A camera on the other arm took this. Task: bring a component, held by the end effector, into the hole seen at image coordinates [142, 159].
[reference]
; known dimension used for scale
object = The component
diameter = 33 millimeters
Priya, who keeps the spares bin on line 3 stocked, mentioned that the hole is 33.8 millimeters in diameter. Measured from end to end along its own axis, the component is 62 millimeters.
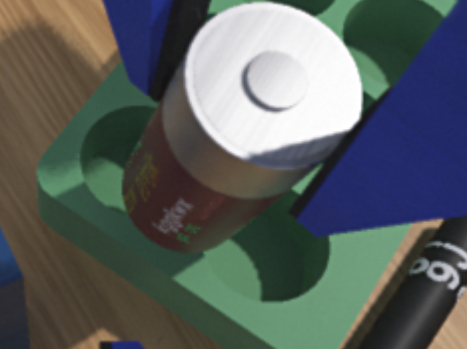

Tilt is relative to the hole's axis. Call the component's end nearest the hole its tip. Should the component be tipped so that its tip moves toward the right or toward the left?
Its tip should move toward the right.
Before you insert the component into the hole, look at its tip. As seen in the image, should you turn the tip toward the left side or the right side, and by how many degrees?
The right side, 6.6 degrees
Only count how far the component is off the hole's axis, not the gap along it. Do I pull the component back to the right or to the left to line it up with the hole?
left
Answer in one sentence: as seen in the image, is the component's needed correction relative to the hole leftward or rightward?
Its needed correction is leftward.
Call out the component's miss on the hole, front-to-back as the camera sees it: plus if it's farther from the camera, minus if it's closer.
-8.7 mm
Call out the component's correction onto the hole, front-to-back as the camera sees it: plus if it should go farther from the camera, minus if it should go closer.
+8.7 mm
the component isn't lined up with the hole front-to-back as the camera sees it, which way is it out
forward, toward the camera
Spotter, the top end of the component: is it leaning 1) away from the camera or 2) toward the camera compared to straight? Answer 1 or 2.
2
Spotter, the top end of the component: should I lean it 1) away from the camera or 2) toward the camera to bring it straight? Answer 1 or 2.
1
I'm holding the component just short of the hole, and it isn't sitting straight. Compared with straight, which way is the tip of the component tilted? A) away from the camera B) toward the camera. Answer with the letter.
A
